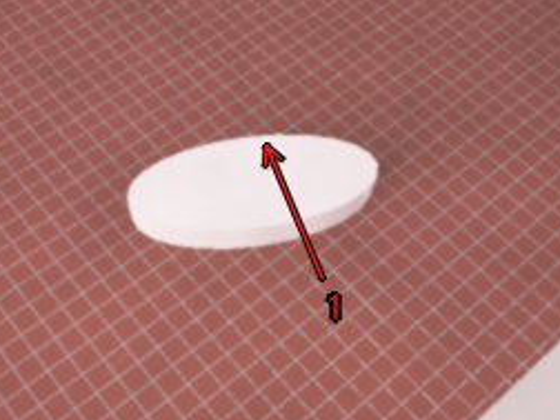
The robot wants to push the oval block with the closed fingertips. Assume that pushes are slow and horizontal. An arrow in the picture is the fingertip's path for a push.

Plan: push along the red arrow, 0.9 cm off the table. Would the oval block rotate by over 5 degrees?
Yes.
